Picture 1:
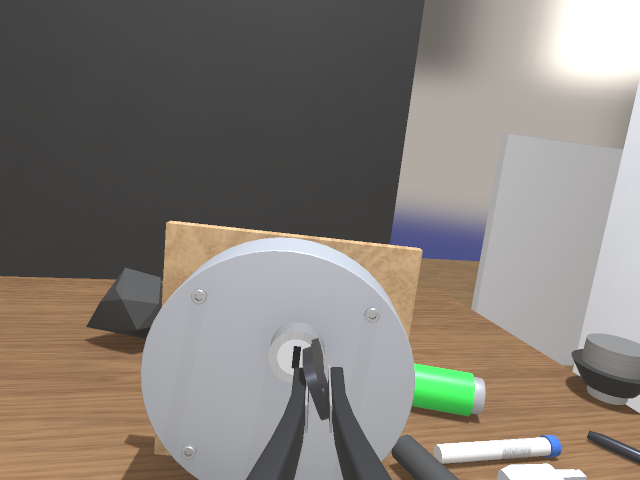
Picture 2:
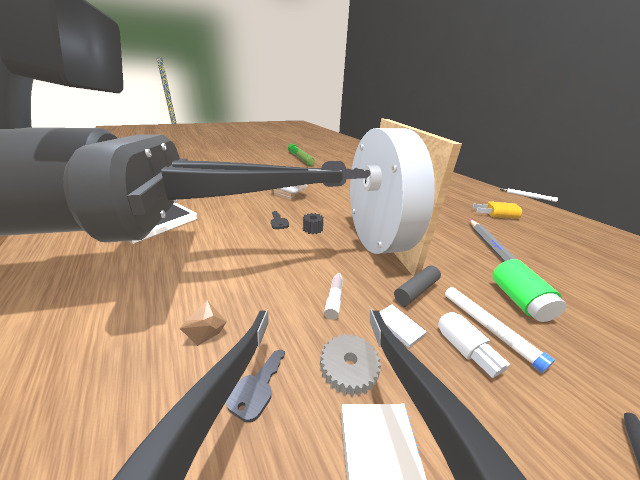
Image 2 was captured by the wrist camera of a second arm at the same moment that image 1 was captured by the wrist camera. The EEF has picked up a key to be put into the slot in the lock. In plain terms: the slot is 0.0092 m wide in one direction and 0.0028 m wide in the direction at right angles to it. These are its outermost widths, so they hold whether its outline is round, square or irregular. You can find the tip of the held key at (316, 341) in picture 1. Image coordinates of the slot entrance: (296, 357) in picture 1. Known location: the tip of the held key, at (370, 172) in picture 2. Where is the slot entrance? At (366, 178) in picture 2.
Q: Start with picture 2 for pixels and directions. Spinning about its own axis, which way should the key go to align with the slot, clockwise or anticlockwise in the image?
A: It should go clockwise.

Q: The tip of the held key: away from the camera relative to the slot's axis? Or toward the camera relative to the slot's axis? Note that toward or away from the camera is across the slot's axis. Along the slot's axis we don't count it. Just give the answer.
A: Toward

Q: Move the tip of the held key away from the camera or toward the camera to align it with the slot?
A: Away

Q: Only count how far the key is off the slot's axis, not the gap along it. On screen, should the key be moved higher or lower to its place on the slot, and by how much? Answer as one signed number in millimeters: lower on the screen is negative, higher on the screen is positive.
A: -4.6 mm

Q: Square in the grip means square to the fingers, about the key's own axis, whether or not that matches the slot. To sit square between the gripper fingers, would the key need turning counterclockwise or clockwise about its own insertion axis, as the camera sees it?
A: Clockwise

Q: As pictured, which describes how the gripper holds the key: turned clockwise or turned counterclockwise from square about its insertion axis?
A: It's held turned counterclockwise from square.

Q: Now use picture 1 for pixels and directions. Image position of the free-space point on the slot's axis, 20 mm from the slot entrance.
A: (293, 382)

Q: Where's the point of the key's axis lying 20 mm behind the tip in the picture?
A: (317, 365)

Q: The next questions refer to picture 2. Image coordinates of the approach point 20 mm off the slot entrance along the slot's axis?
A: (344, 179)

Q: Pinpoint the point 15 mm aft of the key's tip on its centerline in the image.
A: (352, 173)

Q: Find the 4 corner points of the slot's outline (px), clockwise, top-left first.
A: (366, 172), (367, 173), (365, 184), (364, 183)

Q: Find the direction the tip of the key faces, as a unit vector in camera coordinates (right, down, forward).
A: [0.97, -0.09, 0.24]

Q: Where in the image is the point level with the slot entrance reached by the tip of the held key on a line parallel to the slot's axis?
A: (370, 172)

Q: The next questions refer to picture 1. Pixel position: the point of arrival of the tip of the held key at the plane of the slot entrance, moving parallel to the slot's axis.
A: (316, 341)

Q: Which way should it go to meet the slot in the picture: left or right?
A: Left

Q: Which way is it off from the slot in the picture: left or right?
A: Right

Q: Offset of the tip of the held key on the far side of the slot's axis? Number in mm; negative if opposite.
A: -6.9
